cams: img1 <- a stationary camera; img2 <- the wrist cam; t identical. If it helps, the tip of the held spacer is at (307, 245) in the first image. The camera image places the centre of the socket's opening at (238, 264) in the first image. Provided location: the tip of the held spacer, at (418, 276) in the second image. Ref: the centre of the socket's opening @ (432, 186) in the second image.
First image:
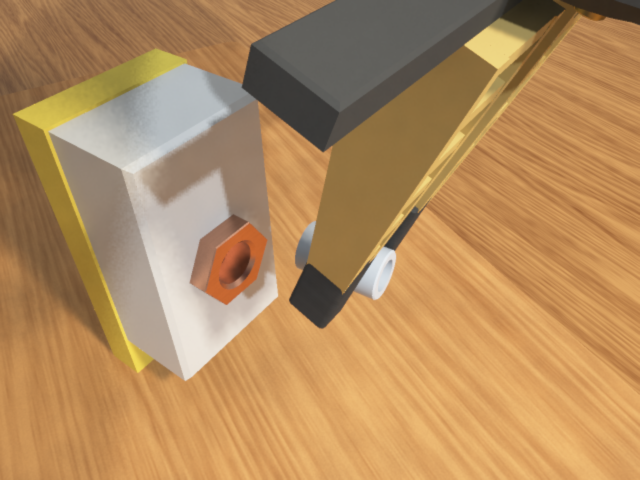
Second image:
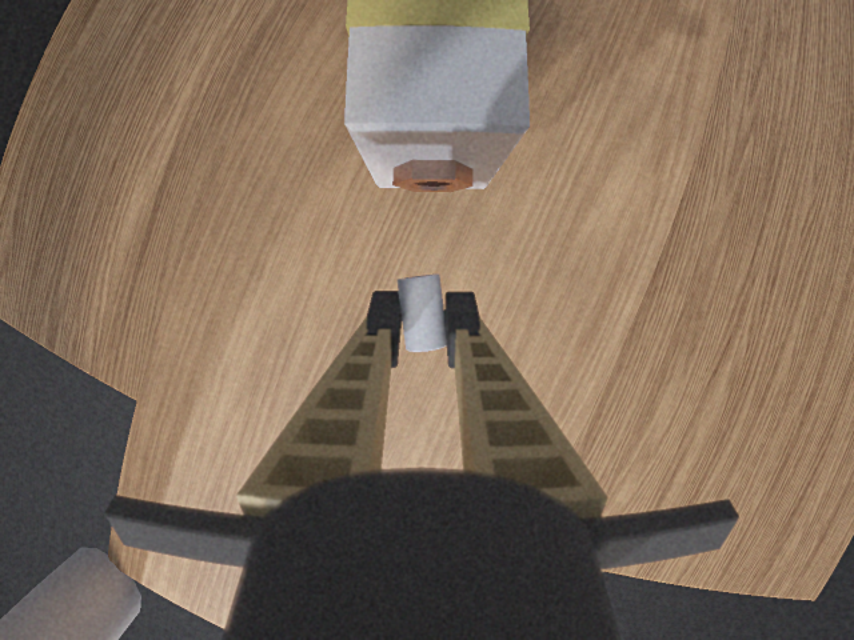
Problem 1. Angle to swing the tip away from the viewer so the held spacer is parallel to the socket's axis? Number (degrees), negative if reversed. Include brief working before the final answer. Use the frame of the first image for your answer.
If it were straight, the held spacer would be seen about 62° from end-on
It's seen about 68° from end-on
Its rear end leans 68 - 62 = 6° away from the viewer, so its tip points toward the viewer
Answer: 6

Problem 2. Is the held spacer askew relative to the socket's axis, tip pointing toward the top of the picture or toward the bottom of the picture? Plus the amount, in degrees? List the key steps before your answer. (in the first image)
Tip at (307, 245)
20 mm back along its center line: (371, 270)
If it were straight, that would be at (366, 274)
The difference has a component of 5.9 px toward the top of the picture
At about 3.68 px/mm, that's 5.9 / 3.68 = 1.6 mm
Its rear end leans asin(1.6 / 20) = 5° that way, so its tip points toward the bottom of the picture
Answer: 5 deg down

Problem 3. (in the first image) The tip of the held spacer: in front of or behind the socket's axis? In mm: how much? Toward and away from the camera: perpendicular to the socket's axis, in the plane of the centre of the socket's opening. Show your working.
The first image: tip at (307, 245), socket at (238, 264)
The second image: tip at (418, 276), socket at (432, 186)
Let g be the gap along the axis, d the offset away from the first image's camera, and s the offset downward in the first image
s ≈ -15.8 mm
In the first image it looks 14.5 mm out along the axis: 0.84 g + 0.55 d + 0.02 s = 14.5
In the second image it looks -4.7 mm across the axis (right is positive): 0.59 d - 0.81 s = -4.7
Solving: g = 37.1 mm, d = -29.7 mm
Answer: 29.7 mm in front
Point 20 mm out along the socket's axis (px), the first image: (281, 288)
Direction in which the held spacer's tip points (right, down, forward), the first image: [-0.87, -0.34, 0.35]
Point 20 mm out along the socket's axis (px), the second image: (432, 234)
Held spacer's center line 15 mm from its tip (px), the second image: (423, 320)
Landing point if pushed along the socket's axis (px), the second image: (419, 167)
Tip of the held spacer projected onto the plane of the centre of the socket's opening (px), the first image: (214, 198)
